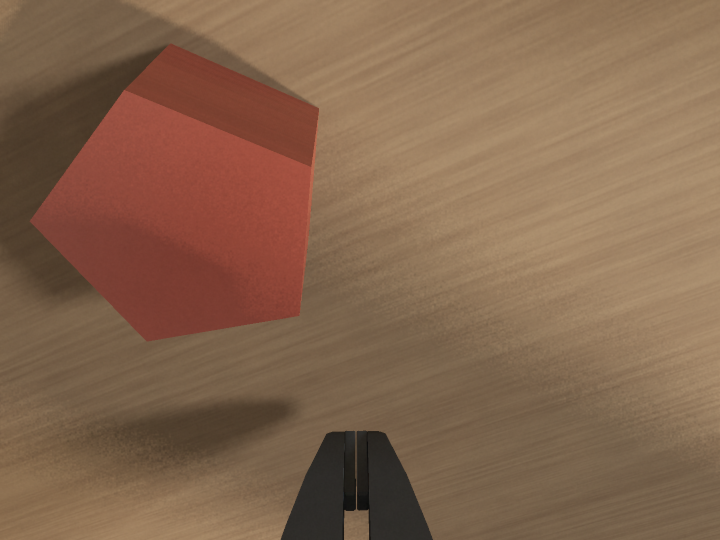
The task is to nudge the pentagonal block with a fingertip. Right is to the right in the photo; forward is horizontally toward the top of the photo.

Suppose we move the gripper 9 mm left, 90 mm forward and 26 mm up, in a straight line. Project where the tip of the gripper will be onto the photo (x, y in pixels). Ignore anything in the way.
(275, 49)

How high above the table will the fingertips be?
43 mm

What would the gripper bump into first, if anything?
Nothing

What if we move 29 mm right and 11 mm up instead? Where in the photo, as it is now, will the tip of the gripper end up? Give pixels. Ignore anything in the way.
(494, 479)

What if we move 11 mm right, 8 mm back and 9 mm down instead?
(401, 431)
